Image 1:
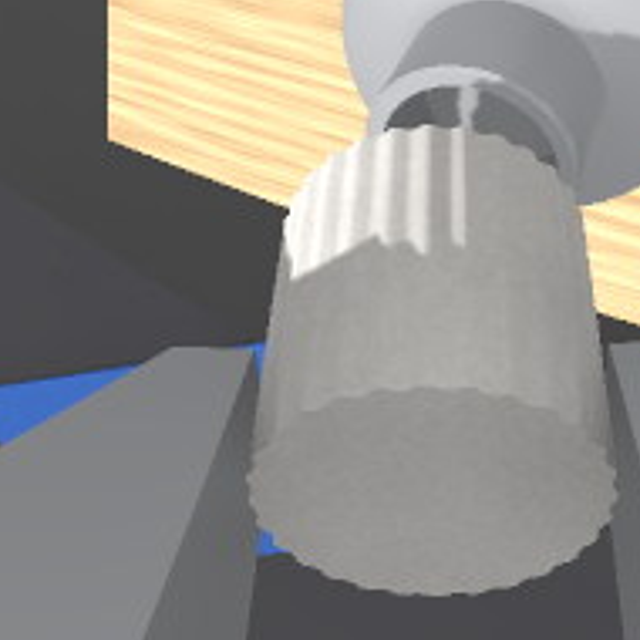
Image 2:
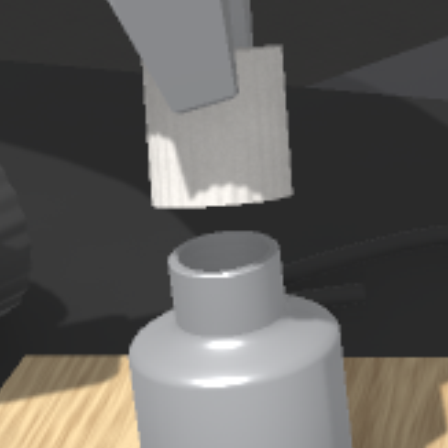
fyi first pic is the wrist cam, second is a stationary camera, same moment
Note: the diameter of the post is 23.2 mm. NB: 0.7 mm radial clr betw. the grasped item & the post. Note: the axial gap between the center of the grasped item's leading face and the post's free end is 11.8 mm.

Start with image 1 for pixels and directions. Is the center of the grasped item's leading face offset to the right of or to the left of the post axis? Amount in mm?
0 mm
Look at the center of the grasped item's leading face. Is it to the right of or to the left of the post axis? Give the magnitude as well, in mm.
0 mm
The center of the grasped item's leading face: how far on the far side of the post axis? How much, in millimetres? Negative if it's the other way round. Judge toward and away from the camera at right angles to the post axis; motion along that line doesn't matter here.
1
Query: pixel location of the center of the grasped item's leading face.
[434, 243]
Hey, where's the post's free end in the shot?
[469, 162]
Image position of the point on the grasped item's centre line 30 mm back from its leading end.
[432, 495]
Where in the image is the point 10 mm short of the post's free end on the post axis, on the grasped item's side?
[439, 223]
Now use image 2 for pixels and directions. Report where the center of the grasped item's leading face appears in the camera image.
[222, 199]
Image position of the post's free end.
[223, 252]
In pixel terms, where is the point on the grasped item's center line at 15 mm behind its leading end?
[217, 127]
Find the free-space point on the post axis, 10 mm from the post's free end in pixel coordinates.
[218, 208]
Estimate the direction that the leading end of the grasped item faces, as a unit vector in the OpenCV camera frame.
[0.07, 1.00, 0.01]
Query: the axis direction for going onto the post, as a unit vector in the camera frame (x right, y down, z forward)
[0.08, 0.95, 0.31]
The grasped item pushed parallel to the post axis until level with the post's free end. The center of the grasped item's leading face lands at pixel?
[228, 251]
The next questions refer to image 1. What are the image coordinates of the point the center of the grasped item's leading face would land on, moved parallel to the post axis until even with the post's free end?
[469, 171]
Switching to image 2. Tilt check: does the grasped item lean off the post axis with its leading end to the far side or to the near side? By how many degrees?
near side, 17°
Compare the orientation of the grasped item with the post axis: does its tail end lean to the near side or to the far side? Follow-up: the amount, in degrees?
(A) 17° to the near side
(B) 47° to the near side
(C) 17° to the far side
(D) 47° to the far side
C
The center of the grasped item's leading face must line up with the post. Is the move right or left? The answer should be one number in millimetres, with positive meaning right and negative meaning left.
-1
